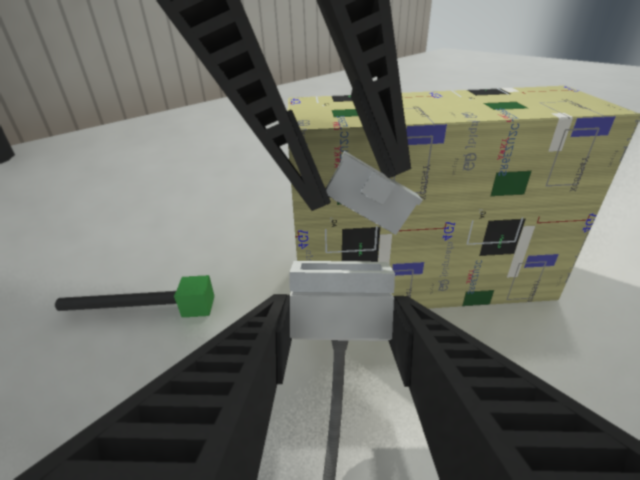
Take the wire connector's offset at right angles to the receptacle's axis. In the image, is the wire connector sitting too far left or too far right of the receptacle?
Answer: Right
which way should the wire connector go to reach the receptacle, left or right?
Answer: left
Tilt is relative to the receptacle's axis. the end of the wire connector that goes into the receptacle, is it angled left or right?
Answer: left
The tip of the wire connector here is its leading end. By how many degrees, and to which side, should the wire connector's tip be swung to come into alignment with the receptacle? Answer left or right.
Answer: 30 degrees, right
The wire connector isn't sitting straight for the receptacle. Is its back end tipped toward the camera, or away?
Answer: Toward
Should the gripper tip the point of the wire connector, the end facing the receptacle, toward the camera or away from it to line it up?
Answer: Toward the camera
